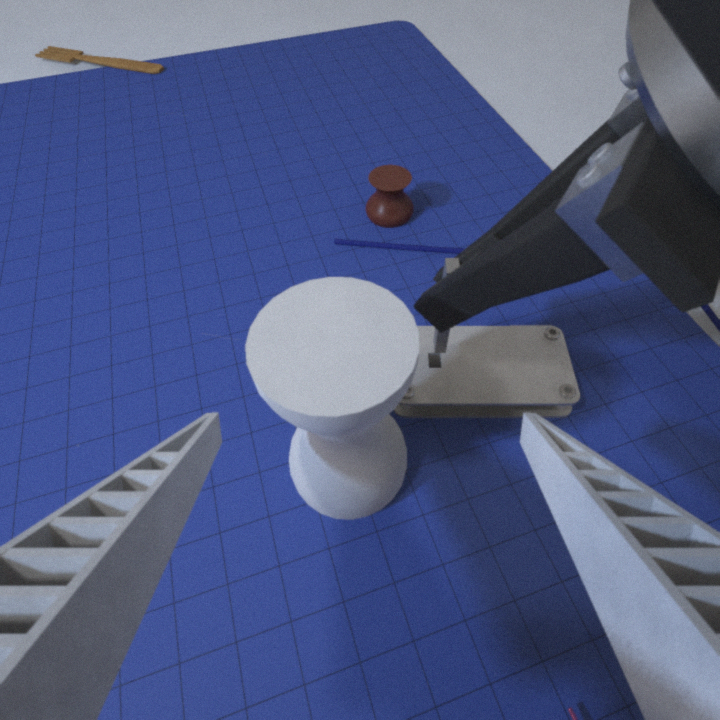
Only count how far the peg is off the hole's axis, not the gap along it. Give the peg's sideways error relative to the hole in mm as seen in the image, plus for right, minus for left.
+1.1 mm
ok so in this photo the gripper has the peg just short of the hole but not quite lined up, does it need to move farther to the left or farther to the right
farther to the left
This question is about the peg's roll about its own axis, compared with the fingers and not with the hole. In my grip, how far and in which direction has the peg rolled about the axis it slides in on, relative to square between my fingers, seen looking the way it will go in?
30.4° counterclockwise
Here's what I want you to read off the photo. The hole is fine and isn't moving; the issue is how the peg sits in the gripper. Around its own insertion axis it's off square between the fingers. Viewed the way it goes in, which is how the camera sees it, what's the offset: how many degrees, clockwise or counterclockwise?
30.4 degrees counterclockwise
